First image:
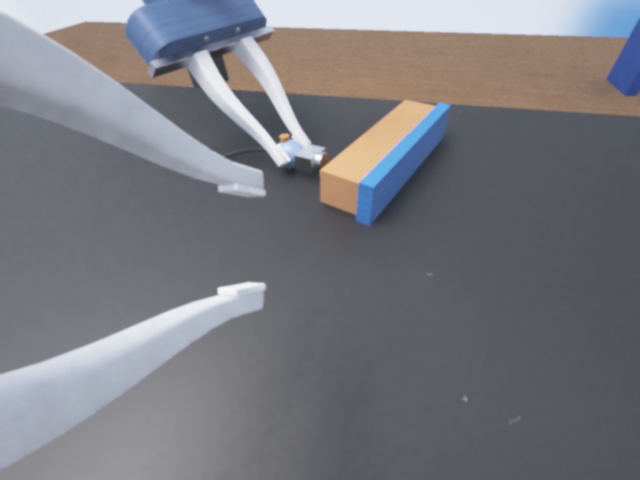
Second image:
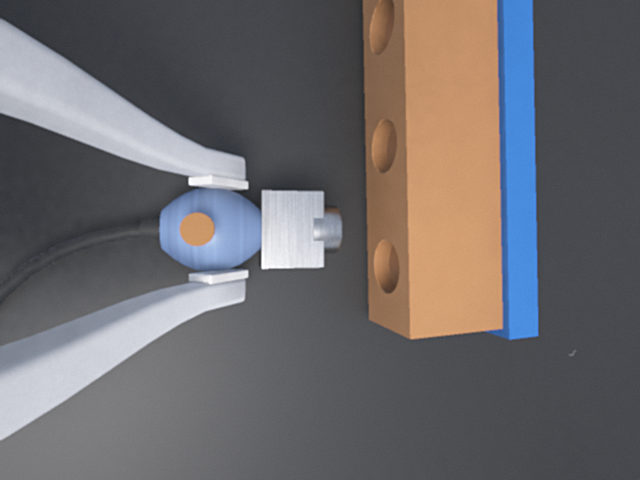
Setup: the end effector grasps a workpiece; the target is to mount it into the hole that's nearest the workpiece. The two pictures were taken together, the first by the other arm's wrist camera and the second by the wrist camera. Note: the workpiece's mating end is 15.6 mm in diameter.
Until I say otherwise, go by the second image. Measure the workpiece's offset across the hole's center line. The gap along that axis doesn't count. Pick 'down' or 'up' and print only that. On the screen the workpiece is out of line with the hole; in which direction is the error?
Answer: up
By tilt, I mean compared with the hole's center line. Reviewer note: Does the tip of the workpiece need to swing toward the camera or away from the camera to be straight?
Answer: The tip needs to swing 5.8° away from the camera.
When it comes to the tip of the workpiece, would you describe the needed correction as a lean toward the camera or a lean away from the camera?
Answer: Away
